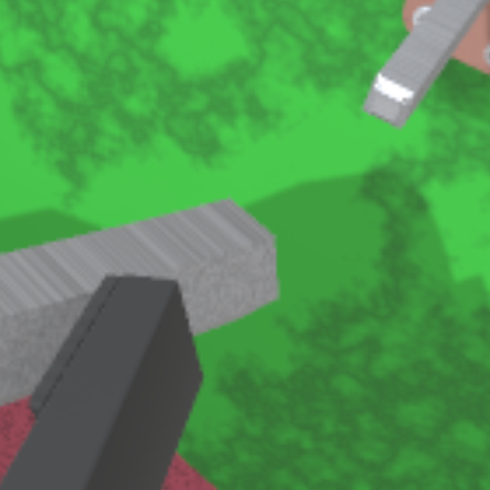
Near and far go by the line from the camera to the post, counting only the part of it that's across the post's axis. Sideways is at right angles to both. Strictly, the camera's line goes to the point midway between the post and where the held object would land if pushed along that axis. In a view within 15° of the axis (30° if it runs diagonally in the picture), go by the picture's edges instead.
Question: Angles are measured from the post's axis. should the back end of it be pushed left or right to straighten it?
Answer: right
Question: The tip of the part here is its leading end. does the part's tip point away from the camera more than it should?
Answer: yes
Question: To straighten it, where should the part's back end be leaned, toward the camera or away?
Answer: It should be leaned away from the camera.
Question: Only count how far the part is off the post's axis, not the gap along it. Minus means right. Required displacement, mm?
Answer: -3.5 mm
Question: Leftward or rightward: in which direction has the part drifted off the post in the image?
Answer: Leftward
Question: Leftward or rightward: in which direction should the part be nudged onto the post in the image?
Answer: Rightward
